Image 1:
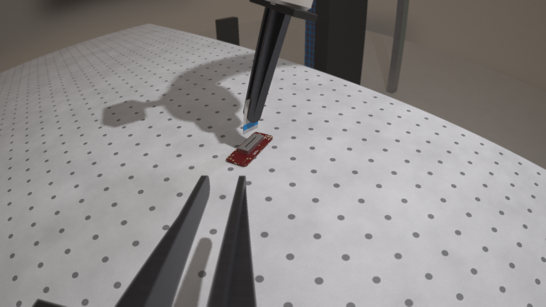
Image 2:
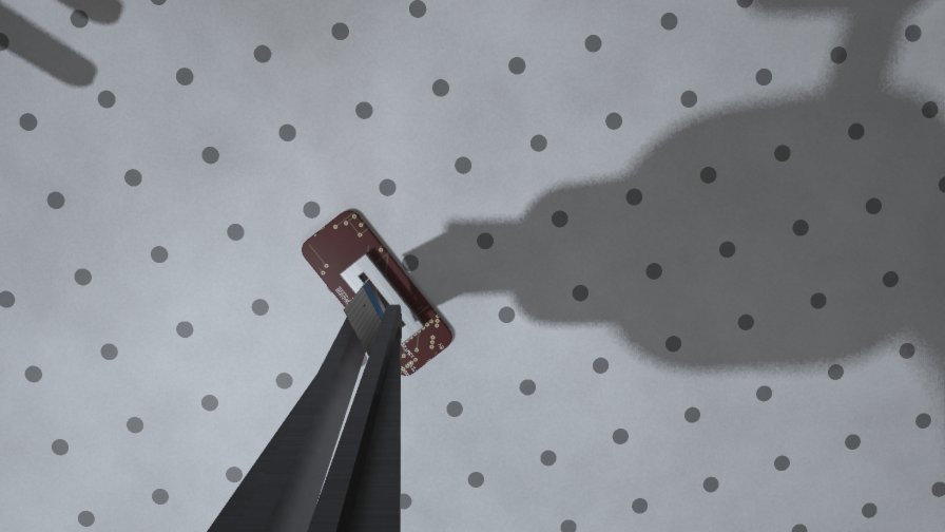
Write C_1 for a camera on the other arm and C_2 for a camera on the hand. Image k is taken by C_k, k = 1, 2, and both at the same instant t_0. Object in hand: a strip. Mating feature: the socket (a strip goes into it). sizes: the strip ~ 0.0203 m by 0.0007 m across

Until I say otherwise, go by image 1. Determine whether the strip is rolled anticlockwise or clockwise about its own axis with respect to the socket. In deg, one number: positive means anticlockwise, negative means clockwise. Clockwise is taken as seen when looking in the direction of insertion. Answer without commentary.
-12

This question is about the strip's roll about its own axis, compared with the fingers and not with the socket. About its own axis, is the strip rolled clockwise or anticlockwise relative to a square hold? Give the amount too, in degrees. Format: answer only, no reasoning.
anticlockwise, 26°

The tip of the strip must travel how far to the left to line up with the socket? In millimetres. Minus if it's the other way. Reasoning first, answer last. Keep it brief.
Tip at [250, 130], socket at [250, 141]
Gap along the axis ≈ 10.5 mm
Pushed straight in, it lands at [250, 140]
Its miss has a component of 0.3 px to the right
Scale that way ≈ 1.03 px/mm
Offset = 0.3 / 1.03 = 0.3 mm
Final answer: 0.3

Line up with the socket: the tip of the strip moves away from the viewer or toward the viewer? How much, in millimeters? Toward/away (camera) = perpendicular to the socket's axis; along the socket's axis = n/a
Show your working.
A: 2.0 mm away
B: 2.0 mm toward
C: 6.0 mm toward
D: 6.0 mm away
Tip at [250, 130], socket at [250, 141]
Gap along the axis ≈ 10.5 mm
Pushed straight in, it lands at [250, 140]
Its miss has a component of 1.1 px away from the viewer
Scale that way ≈ 0.55 px/mm
Offset = 1.1 / 0.55 = 2.0 mm
Final answer: B
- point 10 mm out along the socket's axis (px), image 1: [250, 132]
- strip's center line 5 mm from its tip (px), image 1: [250, 126]
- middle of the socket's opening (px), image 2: [382, 300]
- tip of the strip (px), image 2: [383, 308]
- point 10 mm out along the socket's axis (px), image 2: [378, 305]
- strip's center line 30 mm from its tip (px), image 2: [366, 339]
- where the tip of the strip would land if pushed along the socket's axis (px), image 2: [387, 303]

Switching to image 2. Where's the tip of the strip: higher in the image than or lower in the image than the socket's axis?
lower

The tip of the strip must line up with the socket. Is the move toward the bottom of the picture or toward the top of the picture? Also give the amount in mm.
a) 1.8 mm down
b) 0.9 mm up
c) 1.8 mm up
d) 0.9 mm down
b

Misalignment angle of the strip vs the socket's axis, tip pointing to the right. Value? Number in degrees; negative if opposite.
2
